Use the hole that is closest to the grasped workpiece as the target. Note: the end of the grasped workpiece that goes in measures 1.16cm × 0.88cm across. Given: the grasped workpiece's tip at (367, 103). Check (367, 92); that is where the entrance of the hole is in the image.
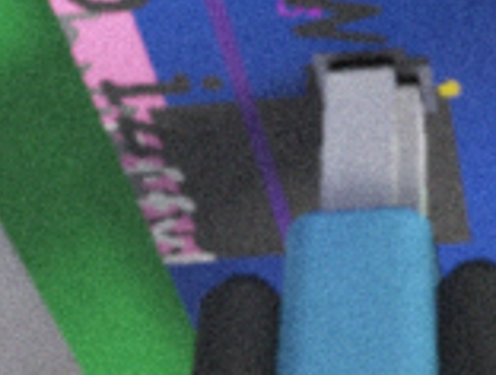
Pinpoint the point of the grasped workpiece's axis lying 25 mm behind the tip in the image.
(363, 366)
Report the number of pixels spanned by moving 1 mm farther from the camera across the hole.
5.8
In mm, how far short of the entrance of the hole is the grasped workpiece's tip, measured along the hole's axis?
1.3 mm
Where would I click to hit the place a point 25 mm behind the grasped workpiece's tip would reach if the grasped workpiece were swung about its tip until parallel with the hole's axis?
(362, 366)
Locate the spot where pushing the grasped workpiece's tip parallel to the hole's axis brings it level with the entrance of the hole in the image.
(367, 92)
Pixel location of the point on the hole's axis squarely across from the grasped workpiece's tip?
(367, 104)
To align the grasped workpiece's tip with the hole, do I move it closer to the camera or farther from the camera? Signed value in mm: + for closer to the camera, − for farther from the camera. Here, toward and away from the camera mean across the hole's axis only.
-0.2
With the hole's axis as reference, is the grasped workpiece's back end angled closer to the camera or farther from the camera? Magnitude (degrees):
Farther, 0.1°
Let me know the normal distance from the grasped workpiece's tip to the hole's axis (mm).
0.2 mm
